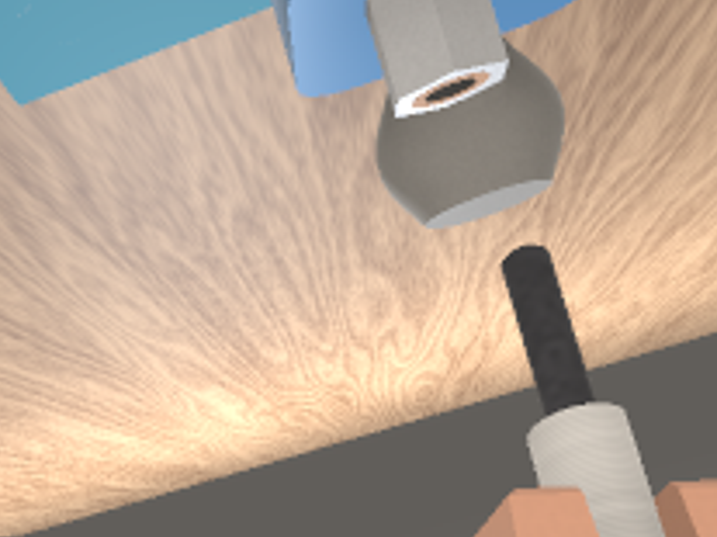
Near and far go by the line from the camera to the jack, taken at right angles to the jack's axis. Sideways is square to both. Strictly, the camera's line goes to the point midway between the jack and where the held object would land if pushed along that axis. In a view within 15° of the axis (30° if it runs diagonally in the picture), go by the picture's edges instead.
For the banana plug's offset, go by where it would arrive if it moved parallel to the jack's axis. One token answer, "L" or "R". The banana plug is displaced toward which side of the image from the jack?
R
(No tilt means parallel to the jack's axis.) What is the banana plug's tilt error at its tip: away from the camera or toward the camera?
The tip is off by 26° away from the camera.
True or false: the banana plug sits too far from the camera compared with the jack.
True
